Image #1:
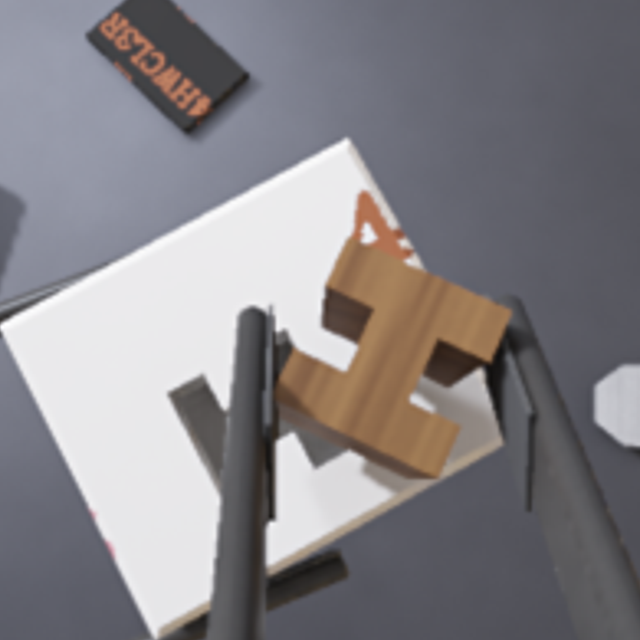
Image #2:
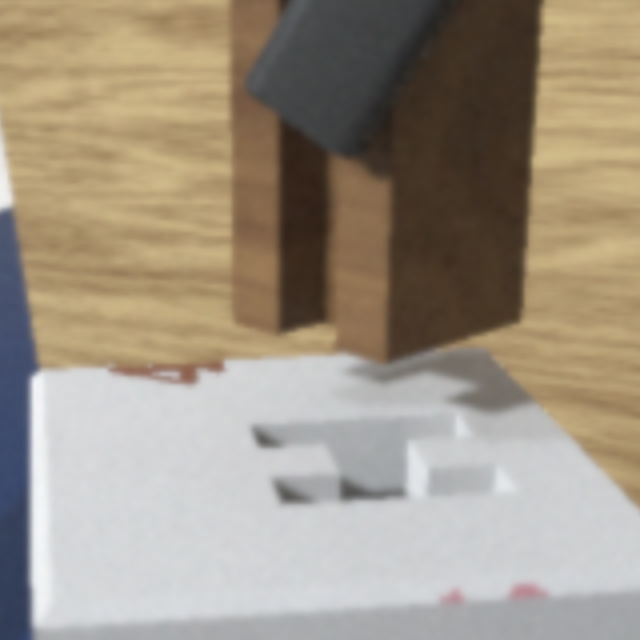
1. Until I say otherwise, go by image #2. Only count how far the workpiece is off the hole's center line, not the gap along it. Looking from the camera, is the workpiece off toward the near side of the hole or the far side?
Far side
